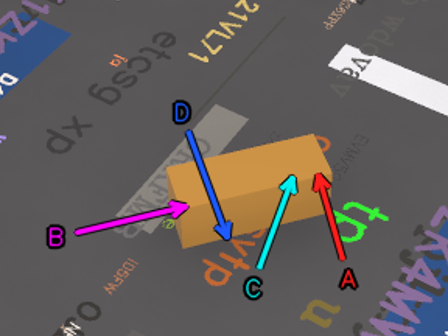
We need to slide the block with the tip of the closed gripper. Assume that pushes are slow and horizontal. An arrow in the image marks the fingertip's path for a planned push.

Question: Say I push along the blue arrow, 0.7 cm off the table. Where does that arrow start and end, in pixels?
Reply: From (188, 132) to (227, 237)

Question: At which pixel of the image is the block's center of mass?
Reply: (248, 190)

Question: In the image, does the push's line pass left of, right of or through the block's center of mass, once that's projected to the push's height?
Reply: Left of it

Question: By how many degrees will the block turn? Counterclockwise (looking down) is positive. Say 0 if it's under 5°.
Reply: 50
